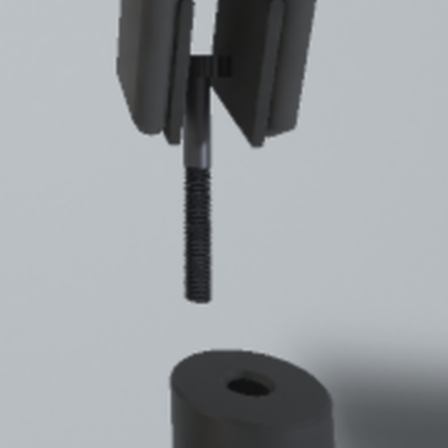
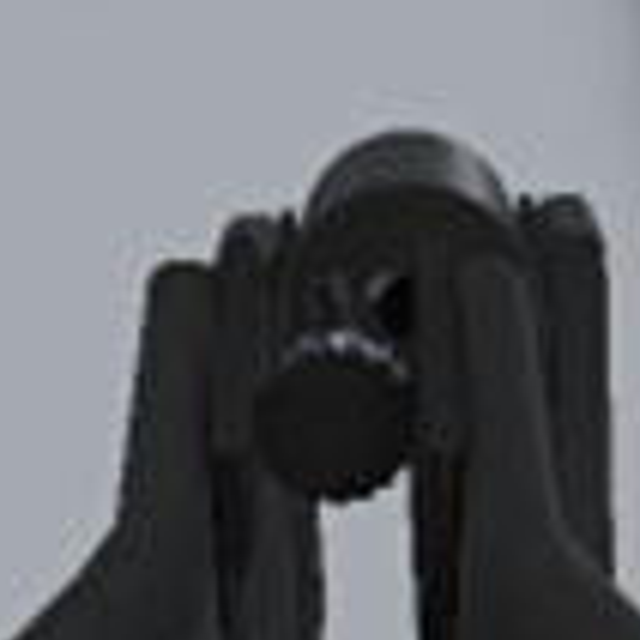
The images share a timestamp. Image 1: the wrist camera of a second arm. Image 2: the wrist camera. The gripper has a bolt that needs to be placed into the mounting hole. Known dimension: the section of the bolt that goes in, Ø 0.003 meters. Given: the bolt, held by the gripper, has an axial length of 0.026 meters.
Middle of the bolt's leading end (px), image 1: [197, 298]
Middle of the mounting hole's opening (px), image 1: [247, 382]
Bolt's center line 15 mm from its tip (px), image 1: [197, 156]
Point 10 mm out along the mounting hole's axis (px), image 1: [243, 281]
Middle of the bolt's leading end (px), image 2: [335, 298]
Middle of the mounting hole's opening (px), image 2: [408, 311]
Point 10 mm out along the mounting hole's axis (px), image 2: [409, 351]
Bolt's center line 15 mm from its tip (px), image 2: [335, 364]
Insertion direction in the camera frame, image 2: [0.05, -0.25, 0.97]
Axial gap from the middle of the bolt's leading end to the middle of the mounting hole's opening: 7 mm
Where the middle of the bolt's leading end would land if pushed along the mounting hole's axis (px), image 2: [339, 271]
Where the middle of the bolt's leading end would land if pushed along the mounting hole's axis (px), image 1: [200, 371]
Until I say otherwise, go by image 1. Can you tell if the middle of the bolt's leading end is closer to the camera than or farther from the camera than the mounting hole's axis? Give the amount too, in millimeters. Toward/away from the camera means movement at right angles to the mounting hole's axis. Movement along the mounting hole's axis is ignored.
1 mm farther
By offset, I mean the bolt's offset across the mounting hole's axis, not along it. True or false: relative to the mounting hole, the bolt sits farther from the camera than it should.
True
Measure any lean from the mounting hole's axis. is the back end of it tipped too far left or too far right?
right
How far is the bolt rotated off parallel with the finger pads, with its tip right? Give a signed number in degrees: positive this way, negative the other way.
0.0
